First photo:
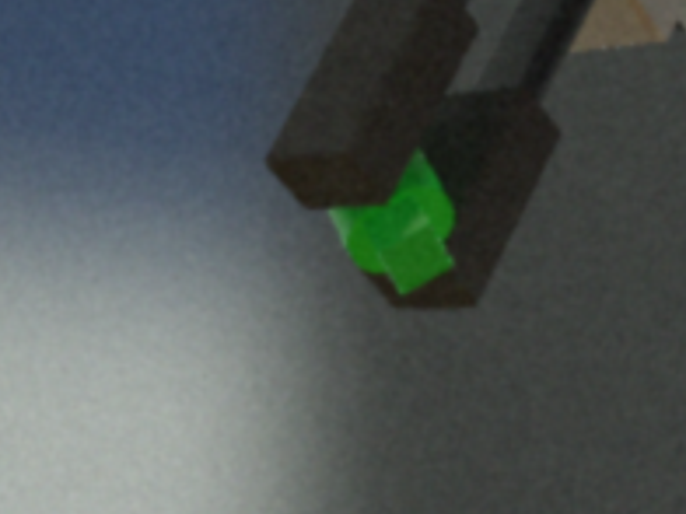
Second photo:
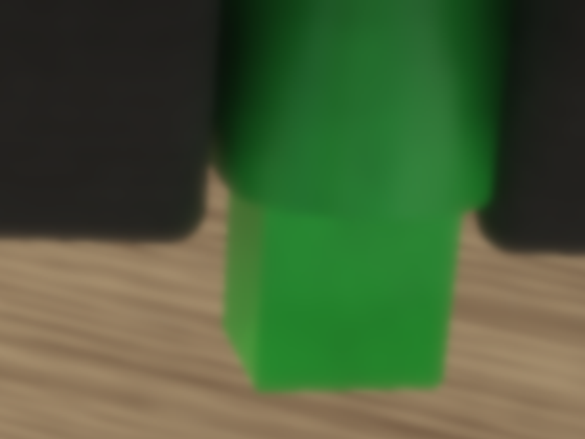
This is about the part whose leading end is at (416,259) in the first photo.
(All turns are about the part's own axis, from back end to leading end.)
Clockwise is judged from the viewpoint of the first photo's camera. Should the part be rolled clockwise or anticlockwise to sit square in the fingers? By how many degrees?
Anticlockwise, 9°
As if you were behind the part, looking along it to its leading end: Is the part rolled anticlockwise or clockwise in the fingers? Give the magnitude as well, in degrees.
Anticlockwise, 9°
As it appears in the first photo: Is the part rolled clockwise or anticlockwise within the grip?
Clockwise
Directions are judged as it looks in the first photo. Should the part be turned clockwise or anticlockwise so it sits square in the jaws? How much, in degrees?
Anticlockwise, 9°
